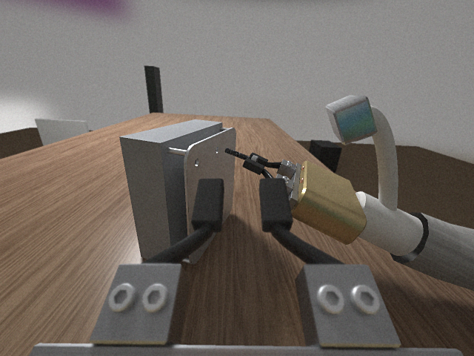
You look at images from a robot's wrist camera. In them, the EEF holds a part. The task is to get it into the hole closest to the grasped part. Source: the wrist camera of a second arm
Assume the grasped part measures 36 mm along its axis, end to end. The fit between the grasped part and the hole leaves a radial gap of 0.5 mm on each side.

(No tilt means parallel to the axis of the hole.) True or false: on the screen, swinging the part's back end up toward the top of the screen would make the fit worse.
False
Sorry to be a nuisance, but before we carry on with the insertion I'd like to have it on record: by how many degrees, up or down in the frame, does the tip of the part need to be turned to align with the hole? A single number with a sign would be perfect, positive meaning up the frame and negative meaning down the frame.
-12°
